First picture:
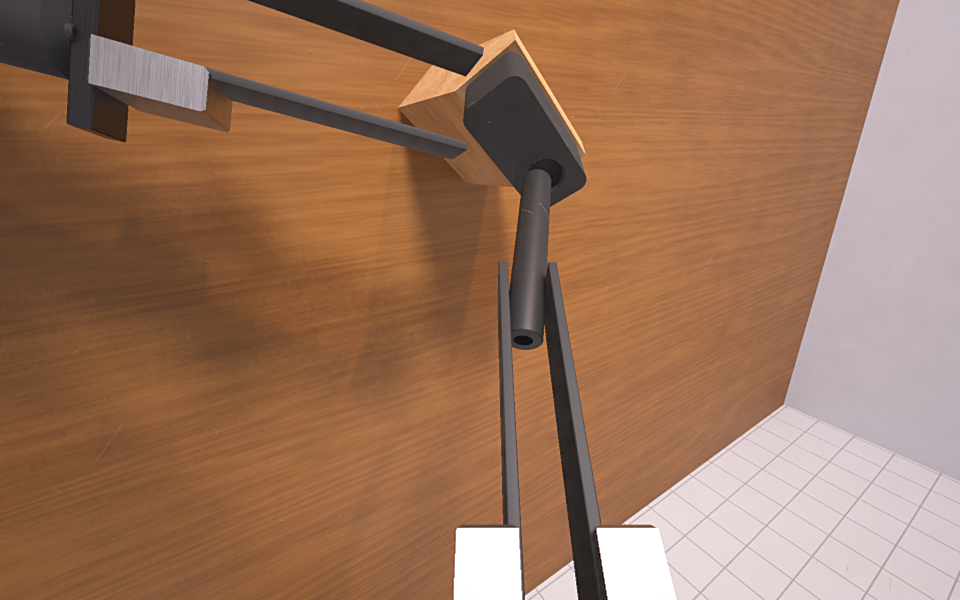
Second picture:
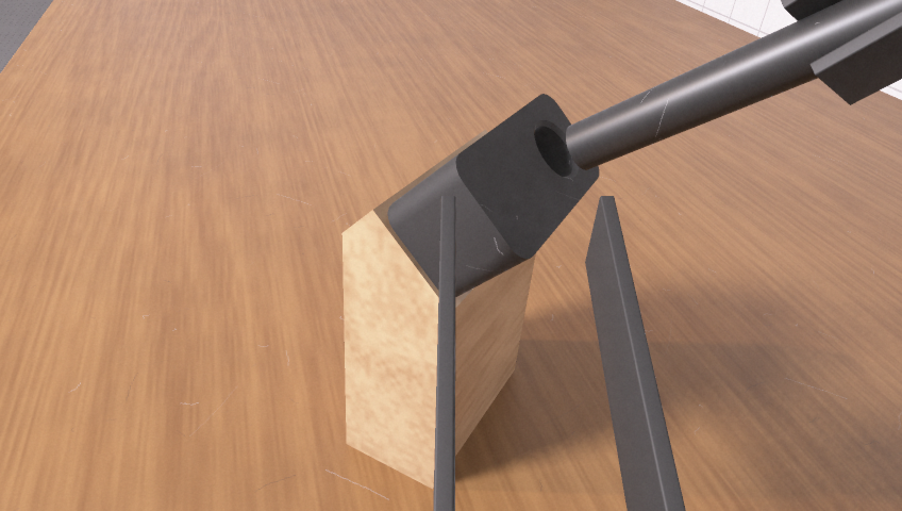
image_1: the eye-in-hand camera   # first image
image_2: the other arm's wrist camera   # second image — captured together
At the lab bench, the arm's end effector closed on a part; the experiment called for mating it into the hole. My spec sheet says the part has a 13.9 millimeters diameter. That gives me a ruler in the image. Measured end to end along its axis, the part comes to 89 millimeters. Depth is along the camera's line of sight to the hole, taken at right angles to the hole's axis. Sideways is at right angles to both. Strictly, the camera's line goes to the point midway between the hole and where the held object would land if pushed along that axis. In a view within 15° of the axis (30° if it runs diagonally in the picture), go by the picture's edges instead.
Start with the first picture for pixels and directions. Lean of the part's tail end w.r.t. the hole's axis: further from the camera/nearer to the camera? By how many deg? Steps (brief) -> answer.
If it were straight, the part would be seen about 33° from end-on
It's seen about 36° from end-on
Its tail end leans 36 - 33 = 3° further from the camera, so its tip points nearer to the camera
Final answer: Further, 3°
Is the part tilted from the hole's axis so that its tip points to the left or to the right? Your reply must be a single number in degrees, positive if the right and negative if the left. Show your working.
Tip at [536, 181]
50 mm back along its center line: [530, 257]
If it were straight, that would be at [547, 251]
The difference has a component of 18.1 px to the left
At about 2.51 px/mm, that's 18.1 / 2.51 = 7.2 mm
Its tail end leans asin(7.2 / 50) = 8° that way, so its tip points to the right
Final answer: 8
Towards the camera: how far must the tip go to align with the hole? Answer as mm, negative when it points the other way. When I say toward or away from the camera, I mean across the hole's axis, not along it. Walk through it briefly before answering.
The first picture: tip at [536, 181], hole at [545, 176]
The second picture: tip at [579, 147], hole at [556, 149]
Let g be the gap along the axis, d the offset away from the first picture's camera, and s the offset to the right in the first picture
s ≈ -4.5 mm
In the first picture it looks 1.6 mm out along the axis: 0.54 g + 0.84 d + 0.02 s = 1.6
In the second picture it looks 5.6 mm out along the axis: 0.88 g + 0.45 d + 0.15 s = 5.6
Solving: g = 9.1 mm, d = -3.8 mm
Final answer: -3.8
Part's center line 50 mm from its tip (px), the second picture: [755, 72]
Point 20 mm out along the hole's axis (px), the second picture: [610, 114]
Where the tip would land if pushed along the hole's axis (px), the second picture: [555, 162]
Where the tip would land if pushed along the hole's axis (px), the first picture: [535, 171]
